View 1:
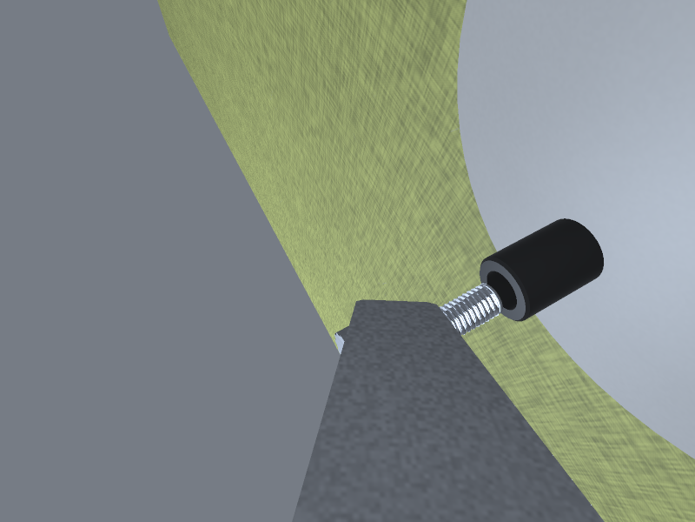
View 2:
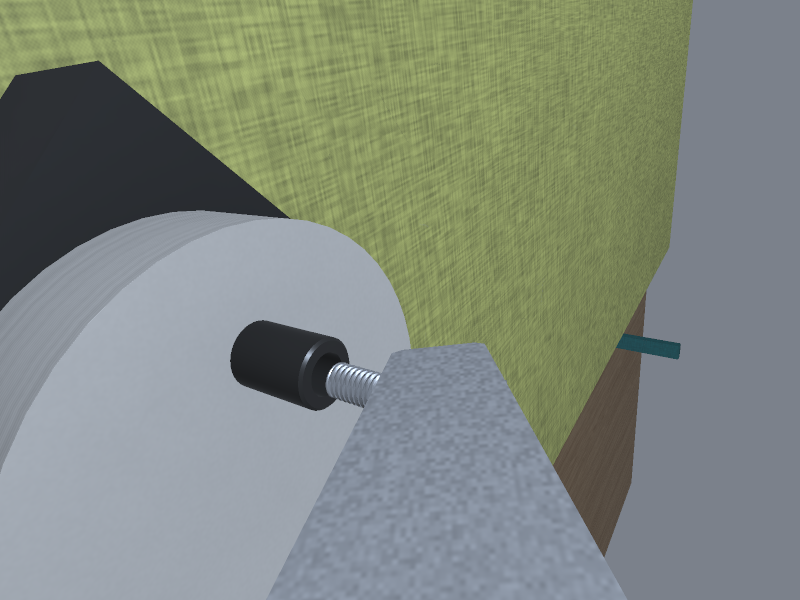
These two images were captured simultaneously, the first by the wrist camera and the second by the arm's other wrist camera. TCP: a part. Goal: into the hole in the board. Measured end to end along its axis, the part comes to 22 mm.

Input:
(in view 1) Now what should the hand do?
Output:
It's lined up and straight, so guide it straight in.
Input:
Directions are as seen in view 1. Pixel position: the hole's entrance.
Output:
(501, 290)
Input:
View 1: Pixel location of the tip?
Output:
(491, 298)
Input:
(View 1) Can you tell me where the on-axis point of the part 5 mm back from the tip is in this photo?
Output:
(462, 314)
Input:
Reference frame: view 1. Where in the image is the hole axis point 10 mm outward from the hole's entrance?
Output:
(443, 322)
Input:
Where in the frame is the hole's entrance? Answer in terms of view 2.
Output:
(327, 374)
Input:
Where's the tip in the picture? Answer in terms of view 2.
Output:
(337, 379)
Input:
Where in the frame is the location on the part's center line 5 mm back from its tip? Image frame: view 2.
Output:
(366, 388)
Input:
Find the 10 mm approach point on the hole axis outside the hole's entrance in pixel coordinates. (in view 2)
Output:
(386, 392)
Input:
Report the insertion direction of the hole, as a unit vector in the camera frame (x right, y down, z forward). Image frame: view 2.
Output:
[-0.82, -0.15, 0.55]
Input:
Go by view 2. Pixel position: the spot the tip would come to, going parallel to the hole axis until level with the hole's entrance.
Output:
(325, 376)
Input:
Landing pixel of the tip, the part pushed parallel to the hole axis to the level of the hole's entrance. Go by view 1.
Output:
(502, 292)
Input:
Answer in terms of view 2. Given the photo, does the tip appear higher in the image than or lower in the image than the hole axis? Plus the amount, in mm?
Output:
Lower, 0.3 mm
